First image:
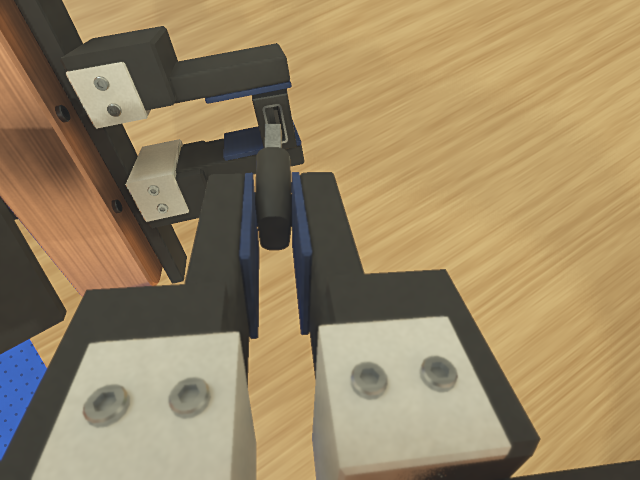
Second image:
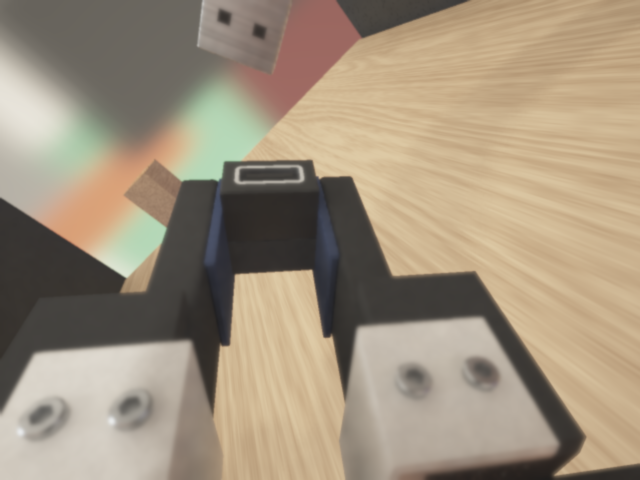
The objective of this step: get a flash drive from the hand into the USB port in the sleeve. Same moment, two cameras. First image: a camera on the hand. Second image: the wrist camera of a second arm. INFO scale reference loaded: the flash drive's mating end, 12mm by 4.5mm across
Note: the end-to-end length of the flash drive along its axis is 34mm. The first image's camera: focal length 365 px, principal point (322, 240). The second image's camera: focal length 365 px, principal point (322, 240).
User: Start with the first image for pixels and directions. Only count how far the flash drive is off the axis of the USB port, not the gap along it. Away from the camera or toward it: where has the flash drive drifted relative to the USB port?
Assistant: Toward it
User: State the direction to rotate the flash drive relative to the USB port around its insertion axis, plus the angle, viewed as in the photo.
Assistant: counterclockwise, 10°
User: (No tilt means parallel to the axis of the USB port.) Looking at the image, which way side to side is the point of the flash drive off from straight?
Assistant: Right
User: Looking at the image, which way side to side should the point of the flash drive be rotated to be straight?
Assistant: Left
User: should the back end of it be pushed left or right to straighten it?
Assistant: right
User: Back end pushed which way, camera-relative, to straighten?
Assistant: Toward the camera.
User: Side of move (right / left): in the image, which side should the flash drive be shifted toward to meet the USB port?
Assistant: Right
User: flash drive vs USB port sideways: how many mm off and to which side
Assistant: 1 mm, left
